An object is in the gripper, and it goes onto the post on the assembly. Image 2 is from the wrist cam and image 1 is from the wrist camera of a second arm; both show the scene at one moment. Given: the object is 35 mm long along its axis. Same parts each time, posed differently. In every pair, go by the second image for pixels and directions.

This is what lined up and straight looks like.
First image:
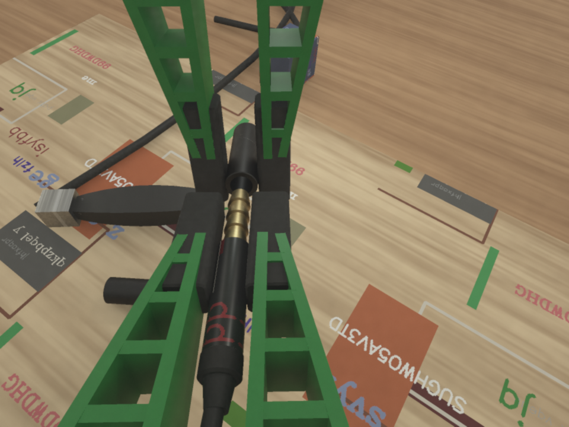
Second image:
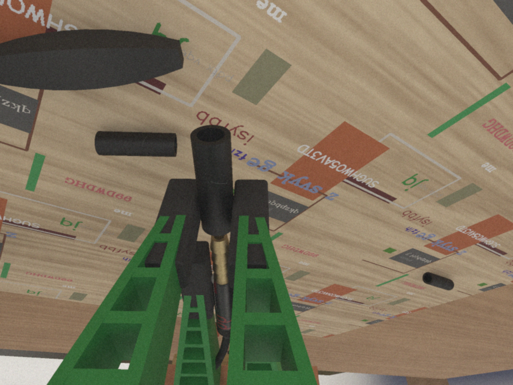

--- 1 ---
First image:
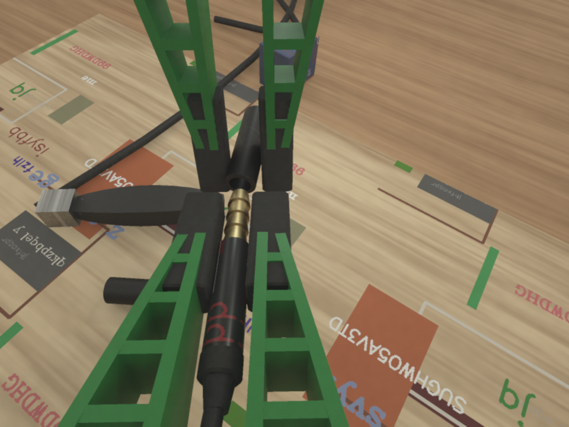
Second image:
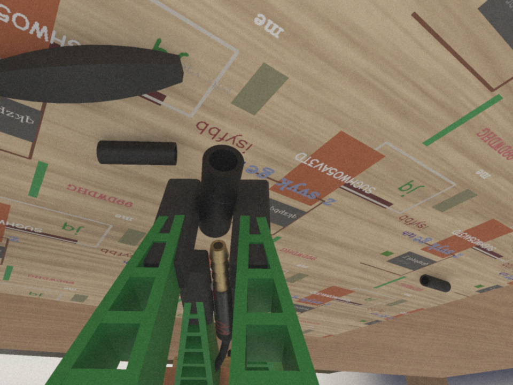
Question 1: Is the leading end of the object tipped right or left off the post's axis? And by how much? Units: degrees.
left, 6°
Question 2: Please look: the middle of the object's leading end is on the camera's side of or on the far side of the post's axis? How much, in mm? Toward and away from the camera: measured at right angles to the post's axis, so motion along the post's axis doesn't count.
far side, 2.2 mm
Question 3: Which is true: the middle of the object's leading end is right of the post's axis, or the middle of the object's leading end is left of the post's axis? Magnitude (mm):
left, 0.5 mm
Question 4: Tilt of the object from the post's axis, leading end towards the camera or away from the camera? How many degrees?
away, 17°
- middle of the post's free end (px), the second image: [218, 245]
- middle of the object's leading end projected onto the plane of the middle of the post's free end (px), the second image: [216, 241]
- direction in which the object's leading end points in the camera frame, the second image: [-0.17, 0.56, 0.81]

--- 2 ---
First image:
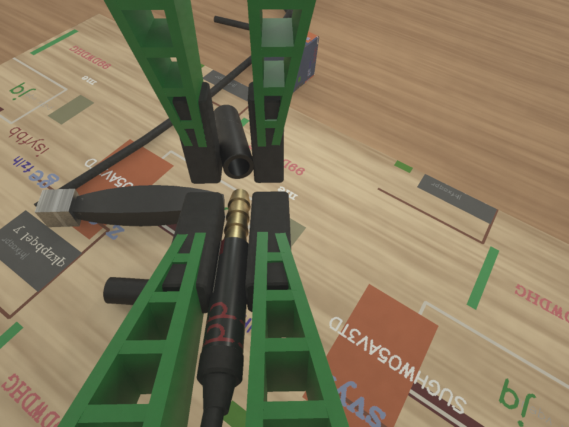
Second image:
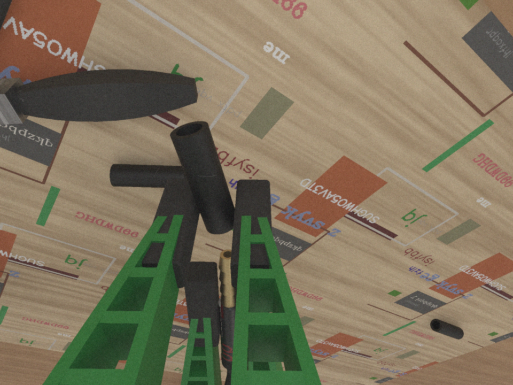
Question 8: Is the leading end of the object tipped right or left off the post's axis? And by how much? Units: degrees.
right, 13°
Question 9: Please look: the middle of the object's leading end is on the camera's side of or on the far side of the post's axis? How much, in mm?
camera's side, 1.4 mm
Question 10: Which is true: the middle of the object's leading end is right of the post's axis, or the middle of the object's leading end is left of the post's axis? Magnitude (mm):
left, 1.5 mm
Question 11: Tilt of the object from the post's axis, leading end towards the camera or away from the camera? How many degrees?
away, 3°
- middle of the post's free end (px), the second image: [227, 254]
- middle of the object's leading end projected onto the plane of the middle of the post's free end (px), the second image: [223, 257]
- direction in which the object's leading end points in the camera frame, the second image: [0.21, 0.81, 0.55]

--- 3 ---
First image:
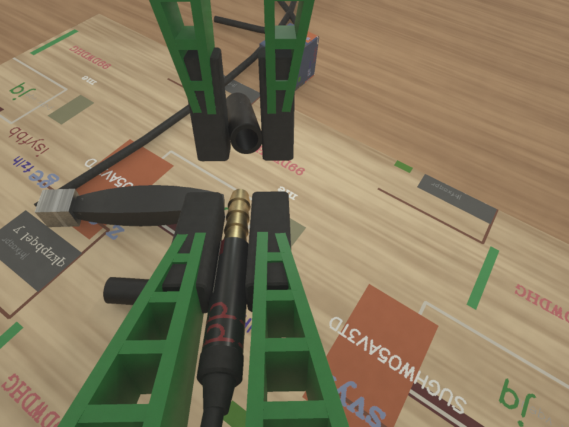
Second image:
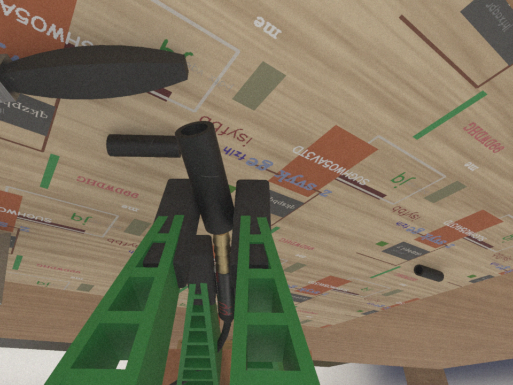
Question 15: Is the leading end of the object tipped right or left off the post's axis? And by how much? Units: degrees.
right, 9°
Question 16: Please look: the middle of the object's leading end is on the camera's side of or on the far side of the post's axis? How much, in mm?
camera's side, 12.2 mm
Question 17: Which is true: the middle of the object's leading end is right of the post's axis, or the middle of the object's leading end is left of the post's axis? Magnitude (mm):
right, 0.3 mm
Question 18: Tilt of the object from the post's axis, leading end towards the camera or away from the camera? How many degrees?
towards, 8°
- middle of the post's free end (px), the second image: [220, 230]
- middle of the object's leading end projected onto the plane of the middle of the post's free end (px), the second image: [223, 254]
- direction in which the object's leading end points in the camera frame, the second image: [0.16, 0.82, 0.55]

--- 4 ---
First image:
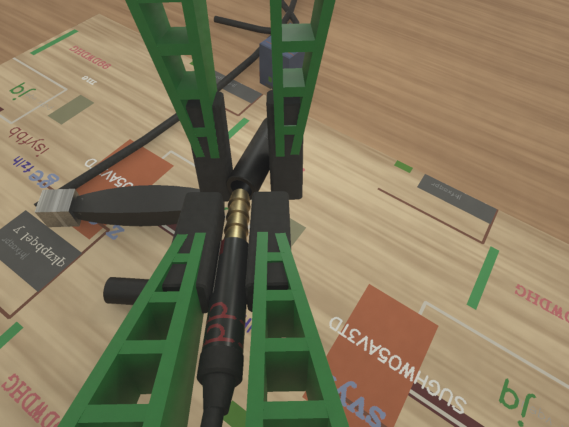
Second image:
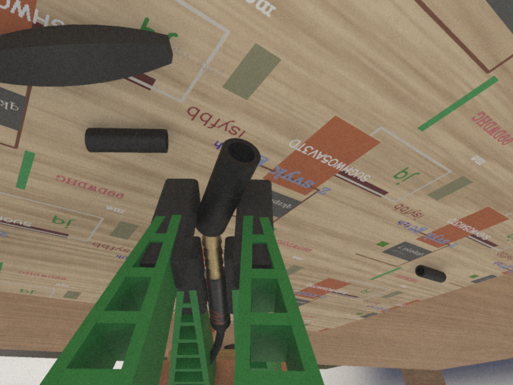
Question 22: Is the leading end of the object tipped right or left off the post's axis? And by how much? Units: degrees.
left, 18°
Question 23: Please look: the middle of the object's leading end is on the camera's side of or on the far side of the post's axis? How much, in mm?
0.0 mm
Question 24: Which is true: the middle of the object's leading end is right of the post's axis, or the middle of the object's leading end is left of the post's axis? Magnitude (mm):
0.0 mm
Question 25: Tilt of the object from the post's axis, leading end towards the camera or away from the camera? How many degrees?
away, 12°
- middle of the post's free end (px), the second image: [210, 231]
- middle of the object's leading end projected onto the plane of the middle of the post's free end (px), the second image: [210, 231]
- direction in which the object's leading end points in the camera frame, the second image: [-0.34, 0.62, 0.70]

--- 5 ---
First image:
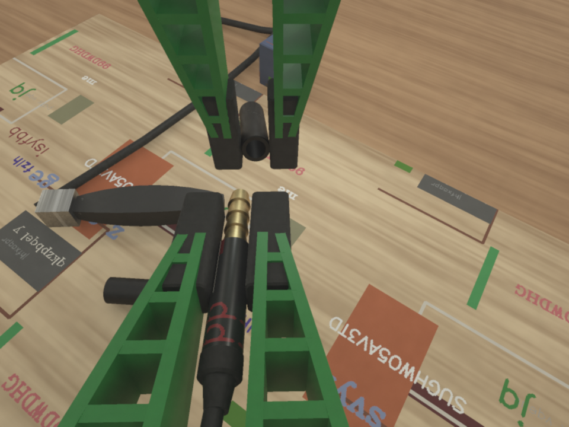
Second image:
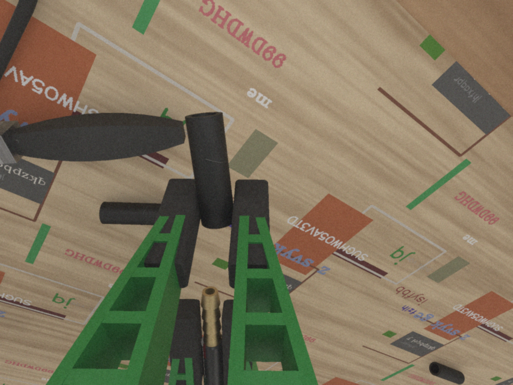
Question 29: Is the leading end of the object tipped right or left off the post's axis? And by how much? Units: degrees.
right, 5°
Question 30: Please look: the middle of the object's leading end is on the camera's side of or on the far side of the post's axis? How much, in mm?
camera's side, 0.8 mm
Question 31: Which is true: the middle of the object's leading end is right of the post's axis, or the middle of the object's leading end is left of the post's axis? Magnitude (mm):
right, 4.0 mm
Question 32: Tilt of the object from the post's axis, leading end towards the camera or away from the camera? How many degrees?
towards, 4°
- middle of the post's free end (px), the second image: [210, 291]
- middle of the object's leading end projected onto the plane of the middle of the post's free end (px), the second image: [221, 291]
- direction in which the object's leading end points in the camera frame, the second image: [0.09, 0.94, 0.34]
